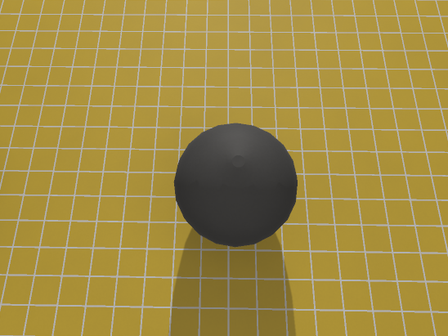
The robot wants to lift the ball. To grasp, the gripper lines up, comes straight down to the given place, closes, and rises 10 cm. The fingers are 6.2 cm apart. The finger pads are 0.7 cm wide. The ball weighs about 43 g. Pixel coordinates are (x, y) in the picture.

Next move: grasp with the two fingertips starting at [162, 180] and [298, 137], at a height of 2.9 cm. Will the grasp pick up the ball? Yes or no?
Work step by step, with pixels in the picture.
Way in: clear.
The fingers overlap it by 2.2 cm from their tips.
Width at the pads: 4.8 cm
Once gripped, the pads press on it about 20° from head-on.
Weight: about 43 g
Center of mass: [235, 183], 1.0 cm horizontally from the middle of where it's gripped
The pads can hold that.
Answer: Yes
